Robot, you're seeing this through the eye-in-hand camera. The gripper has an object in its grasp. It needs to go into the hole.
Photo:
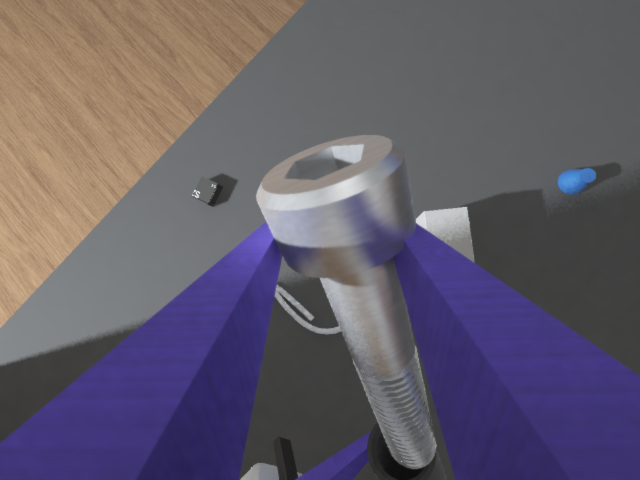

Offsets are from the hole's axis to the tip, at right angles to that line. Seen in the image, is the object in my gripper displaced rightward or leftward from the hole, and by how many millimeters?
Rightward, 5.4 mm
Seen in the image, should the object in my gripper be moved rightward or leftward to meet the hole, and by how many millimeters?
Leftward, 5.4 mm
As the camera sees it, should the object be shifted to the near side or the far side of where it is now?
the far side
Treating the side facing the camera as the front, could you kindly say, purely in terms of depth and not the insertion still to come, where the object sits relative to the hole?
In front of it
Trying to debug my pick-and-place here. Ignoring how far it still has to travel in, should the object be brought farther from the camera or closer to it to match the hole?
Farther
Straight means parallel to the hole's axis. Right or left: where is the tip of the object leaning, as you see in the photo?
left
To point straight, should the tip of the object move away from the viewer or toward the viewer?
toward
